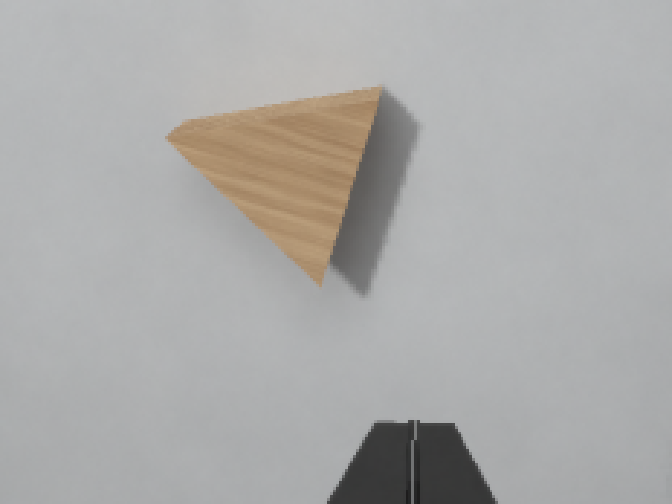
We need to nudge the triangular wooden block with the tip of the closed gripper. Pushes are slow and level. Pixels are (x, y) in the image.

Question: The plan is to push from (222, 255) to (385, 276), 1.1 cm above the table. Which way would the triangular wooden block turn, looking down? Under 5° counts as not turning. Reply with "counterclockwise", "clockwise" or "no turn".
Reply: counterclockwise
